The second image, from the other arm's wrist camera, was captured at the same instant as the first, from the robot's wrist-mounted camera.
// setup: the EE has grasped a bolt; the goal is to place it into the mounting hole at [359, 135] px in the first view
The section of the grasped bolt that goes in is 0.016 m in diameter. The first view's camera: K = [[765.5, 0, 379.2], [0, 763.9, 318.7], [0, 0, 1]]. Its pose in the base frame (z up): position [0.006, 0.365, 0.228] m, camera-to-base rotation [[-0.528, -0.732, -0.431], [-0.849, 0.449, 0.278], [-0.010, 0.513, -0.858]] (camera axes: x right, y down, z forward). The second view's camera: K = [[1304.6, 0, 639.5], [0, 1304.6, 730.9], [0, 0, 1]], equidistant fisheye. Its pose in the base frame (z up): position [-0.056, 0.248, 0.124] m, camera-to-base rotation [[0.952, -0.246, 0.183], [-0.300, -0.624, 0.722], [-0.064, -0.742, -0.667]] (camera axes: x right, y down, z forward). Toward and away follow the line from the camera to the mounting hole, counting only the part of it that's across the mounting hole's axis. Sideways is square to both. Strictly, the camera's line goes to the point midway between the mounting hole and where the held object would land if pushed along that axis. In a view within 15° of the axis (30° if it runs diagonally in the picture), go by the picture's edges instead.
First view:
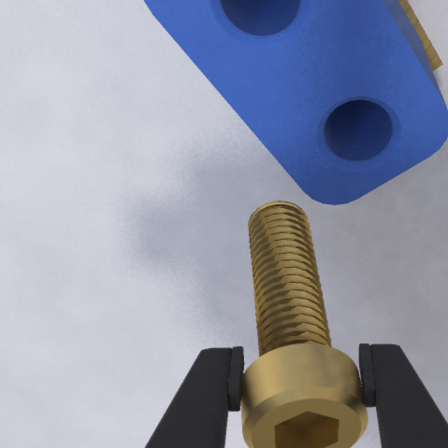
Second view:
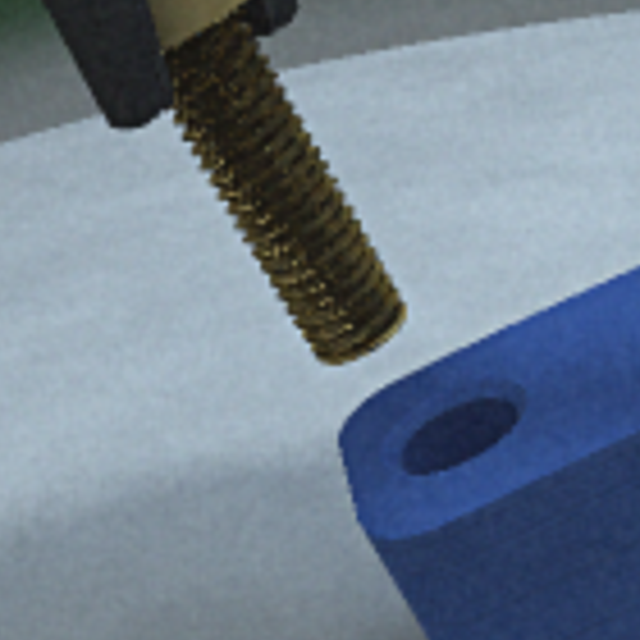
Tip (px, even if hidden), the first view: (278, 224)
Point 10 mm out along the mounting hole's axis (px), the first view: (364, 157)
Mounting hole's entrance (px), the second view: (452, 425)
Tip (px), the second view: (362, 334)
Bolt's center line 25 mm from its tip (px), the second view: (283, 198)
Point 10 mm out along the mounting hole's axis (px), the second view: (422, 364)
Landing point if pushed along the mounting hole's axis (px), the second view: (376, 361)
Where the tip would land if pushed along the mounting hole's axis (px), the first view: (277, 212)
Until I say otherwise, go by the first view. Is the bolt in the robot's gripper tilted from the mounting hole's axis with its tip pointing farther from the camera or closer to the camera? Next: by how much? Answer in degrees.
1.3 degrees closer
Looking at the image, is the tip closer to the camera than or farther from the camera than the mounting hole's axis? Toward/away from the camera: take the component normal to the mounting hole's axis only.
Farther
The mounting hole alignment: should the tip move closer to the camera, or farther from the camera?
Closer
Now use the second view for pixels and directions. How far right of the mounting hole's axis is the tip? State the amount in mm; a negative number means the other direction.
-5.4
